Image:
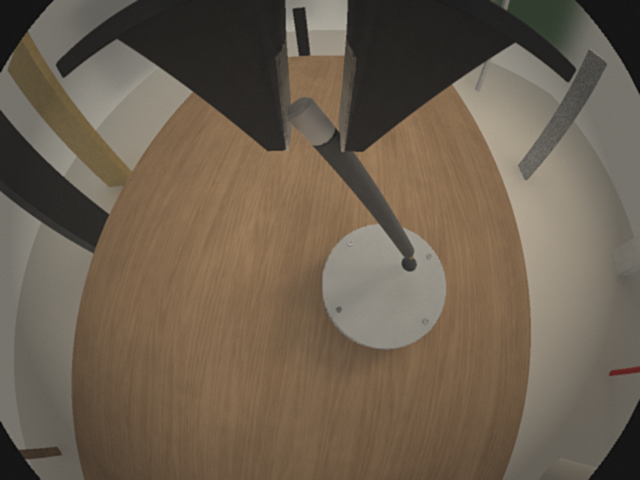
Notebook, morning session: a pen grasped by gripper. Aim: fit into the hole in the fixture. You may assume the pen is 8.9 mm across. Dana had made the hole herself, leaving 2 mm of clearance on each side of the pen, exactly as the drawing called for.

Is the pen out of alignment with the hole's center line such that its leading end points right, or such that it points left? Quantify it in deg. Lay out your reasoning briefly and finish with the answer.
Leading end at (413, 259)
50 mm back along its center line: (395, 231)
If it were straight, that would be at (441, 227)
The difference has a component of 42.3 px left
At about 1.69 px/mm, that's 42.3 / 1.69 = 25.0 mm
Its tail end leans asin(25.0 / 50) = 30° that way, so its leading end points right
So: right, 30°
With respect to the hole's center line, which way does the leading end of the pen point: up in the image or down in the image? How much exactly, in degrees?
down, 1°
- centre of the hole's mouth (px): (409, 263)
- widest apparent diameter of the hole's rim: 16 px
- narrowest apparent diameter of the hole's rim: 15 px
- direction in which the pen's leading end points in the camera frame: [0.57, 0.35, 0.75]
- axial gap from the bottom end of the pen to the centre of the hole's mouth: 12.3 mm
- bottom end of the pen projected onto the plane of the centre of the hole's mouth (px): (408, 264)
